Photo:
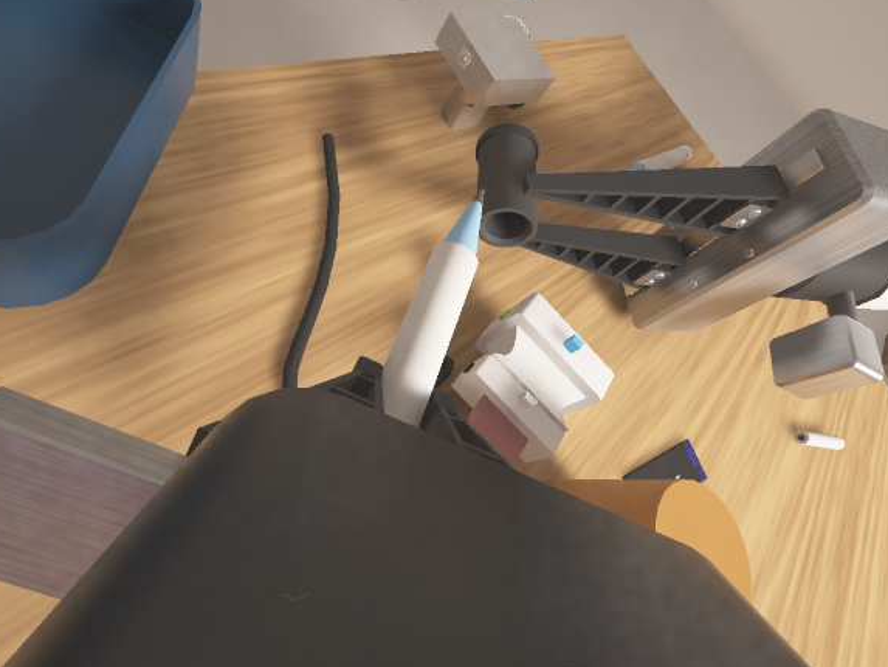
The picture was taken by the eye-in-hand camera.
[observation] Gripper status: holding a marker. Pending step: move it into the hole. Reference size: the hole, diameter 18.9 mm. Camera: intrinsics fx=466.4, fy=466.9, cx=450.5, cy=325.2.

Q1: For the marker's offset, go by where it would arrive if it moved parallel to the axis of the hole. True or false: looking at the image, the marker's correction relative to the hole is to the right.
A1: True
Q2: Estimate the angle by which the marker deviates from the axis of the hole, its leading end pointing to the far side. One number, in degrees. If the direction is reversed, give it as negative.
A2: 3
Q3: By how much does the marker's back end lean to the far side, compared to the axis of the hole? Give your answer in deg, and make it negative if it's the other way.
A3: -3
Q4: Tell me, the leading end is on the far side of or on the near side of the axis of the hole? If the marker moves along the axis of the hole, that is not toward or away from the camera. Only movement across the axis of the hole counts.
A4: near side
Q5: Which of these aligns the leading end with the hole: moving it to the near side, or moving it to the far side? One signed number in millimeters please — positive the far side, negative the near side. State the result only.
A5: 30.8
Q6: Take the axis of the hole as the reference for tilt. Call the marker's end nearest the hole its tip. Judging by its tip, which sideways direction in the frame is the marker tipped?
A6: Right
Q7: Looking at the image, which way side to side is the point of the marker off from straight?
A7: Right
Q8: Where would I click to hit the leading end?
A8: [482, 189]
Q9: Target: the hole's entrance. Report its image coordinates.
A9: [506, 228]
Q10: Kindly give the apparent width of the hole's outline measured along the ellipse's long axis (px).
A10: 43
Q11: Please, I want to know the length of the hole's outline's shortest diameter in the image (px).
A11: 27
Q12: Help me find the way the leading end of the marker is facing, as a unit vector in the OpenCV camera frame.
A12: [0.31, -0.84, 0.45]
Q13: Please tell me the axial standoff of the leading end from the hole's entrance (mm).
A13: 6.1
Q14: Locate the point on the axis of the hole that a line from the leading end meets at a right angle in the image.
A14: [506, 240]
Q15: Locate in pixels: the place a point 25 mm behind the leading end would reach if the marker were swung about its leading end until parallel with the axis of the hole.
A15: [480, 243]
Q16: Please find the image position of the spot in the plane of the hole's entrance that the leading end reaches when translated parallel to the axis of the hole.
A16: [482, 177]
